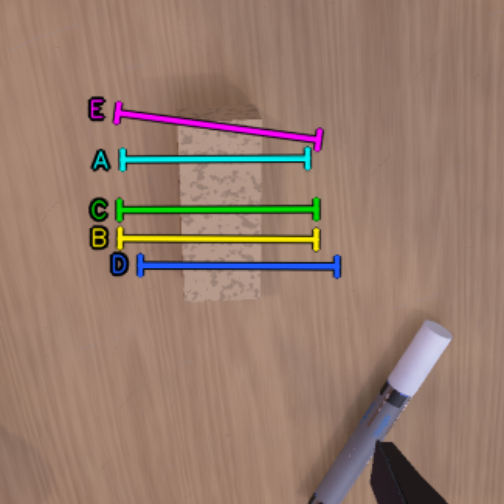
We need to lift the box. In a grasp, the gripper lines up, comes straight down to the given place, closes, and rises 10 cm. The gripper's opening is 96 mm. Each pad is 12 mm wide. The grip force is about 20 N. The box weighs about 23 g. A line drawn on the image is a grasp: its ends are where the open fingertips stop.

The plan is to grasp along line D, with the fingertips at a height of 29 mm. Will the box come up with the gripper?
No
